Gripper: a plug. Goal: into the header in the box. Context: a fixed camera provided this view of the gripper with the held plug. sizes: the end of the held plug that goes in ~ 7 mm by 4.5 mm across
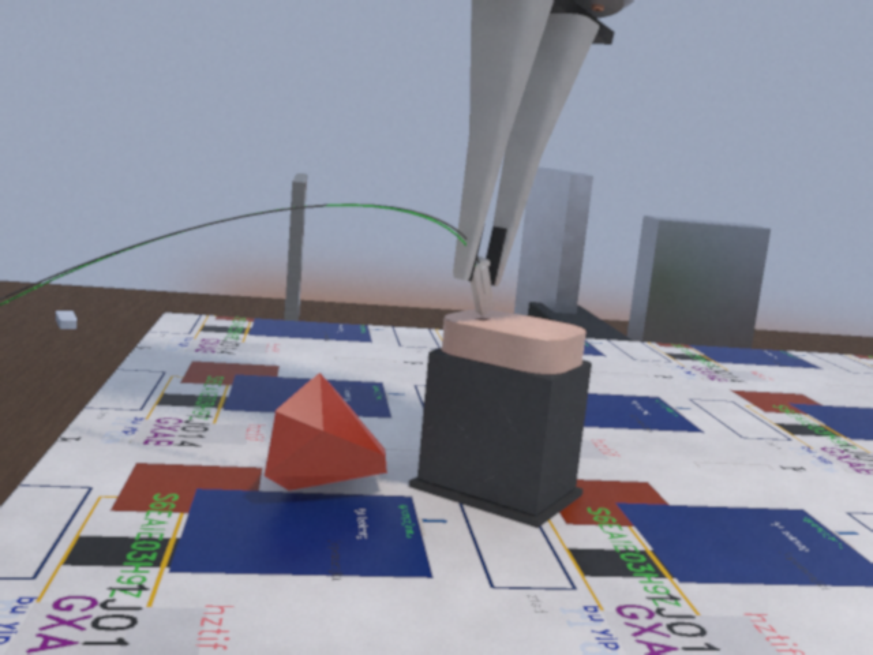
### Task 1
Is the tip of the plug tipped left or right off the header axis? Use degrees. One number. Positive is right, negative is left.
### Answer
12

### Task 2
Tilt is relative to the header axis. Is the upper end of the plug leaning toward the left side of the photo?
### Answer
Yes

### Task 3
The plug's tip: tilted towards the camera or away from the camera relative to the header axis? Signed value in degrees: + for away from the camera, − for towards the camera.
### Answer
34

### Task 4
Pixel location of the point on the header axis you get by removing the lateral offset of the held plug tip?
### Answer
(483, 311)

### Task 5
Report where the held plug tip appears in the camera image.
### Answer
(485, 309)

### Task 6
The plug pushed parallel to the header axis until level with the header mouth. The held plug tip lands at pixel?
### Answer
(484, 317)

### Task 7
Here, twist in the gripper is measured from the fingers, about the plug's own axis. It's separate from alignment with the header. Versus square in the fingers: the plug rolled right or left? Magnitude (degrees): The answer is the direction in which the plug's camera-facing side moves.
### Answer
Unclear from this view: probably between 10° left and 28° right. I'd look again from closer, or from another side.

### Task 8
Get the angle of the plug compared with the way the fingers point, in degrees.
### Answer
45°

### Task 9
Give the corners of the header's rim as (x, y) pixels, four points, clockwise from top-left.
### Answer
(473, 319), (481, 317), (492, 319), (483, 321)

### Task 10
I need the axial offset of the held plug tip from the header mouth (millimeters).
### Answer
3.1 mm

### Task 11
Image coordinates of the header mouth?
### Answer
(482, 319)

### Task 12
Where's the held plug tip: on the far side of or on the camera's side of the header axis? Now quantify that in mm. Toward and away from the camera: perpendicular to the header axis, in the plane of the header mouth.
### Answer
Unclear from this view: somewhere between 3.0 mm to the far side and 16.0 mm to the far side. A closer look or another angle would help.

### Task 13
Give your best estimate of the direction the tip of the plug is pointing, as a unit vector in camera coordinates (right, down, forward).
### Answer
[0.16, 0.71, 0.69]

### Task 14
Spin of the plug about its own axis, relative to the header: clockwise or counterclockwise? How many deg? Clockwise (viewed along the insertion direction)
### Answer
Hard to tell from this view: probably between 30° clockwise and 8° counterclockwise. I'd look again from closer, or from another side.
